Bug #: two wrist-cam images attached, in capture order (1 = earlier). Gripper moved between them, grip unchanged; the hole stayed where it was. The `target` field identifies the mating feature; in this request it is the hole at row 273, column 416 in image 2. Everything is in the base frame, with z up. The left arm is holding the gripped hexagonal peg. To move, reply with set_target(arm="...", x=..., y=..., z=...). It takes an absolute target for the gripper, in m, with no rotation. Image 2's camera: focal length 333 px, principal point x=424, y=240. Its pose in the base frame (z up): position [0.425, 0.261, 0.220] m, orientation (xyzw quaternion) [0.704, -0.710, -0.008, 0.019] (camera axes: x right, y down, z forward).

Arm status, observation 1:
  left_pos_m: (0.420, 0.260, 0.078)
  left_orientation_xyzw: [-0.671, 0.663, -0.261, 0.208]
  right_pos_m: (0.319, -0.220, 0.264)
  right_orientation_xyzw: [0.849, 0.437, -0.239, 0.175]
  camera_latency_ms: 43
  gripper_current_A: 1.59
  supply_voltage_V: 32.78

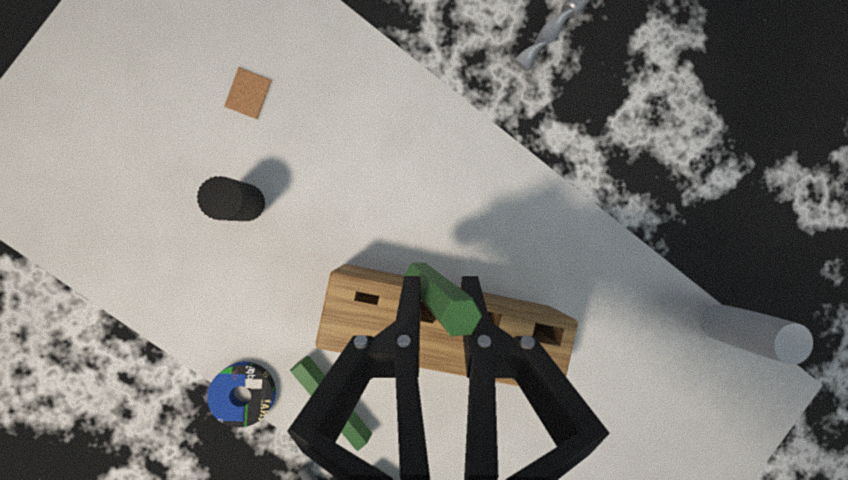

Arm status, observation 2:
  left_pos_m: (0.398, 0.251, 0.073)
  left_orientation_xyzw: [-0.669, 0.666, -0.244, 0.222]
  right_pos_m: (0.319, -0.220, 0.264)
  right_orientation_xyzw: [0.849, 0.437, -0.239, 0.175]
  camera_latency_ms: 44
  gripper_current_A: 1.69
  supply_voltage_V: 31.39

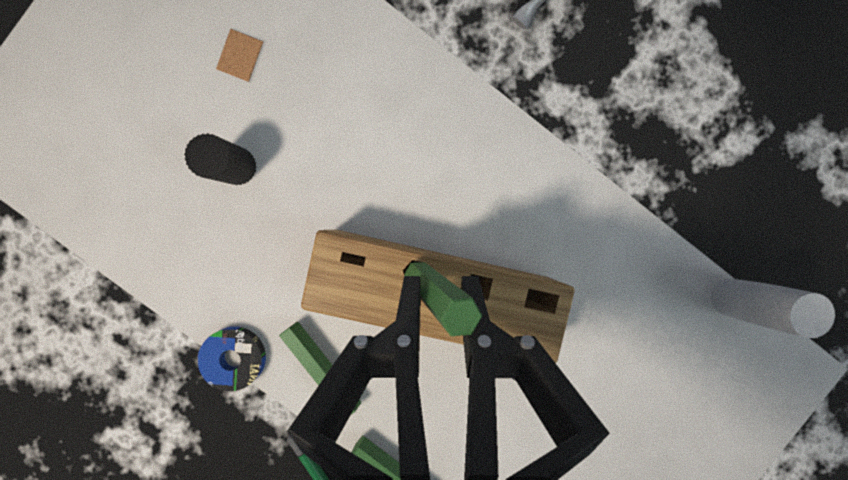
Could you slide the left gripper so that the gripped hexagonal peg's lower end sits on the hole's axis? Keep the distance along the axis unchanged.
set_target(arm="left", x=0.398, y=0.252, z=0.073)
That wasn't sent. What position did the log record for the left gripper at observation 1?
(0.420, 0.260, 0.078)
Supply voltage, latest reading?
31.39 V
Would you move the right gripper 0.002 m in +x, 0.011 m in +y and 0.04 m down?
set_target(arm="right", x=0.321, y=-0.209, z=0.224)
